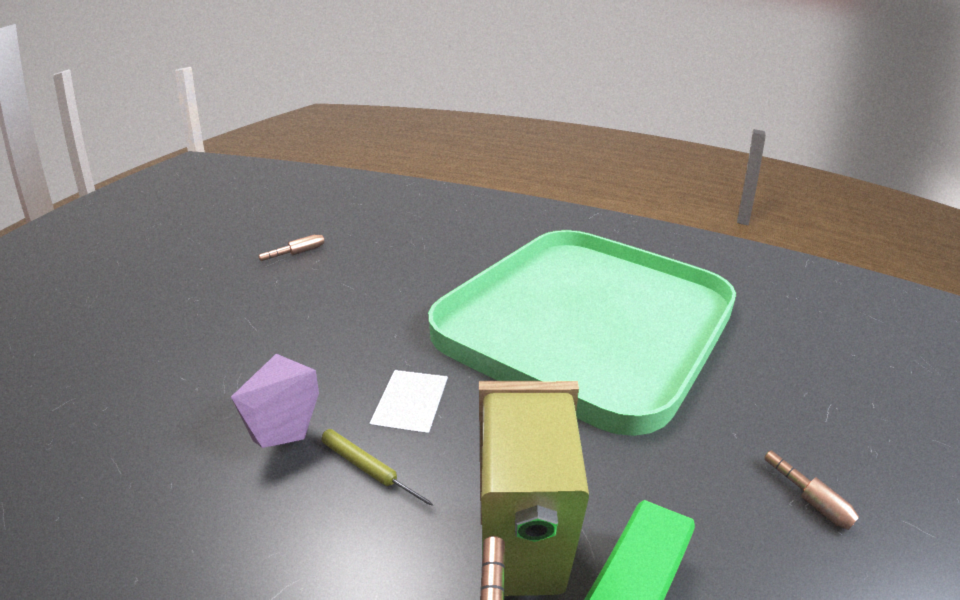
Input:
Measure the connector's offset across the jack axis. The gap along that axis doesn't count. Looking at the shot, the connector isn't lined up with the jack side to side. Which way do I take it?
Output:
Right

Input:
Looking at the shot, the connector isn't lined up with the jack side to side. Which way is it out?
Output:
Left

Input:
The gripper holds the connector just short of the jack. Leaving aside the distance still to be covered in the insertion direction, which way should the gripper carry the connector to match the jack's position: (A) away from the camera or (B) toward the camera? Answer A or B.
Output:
A

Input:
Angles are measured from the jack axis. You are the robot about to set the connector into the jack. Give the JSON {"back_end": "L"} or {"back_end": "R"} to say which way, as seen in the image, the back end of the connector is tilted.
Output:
{"back_end": "L"}
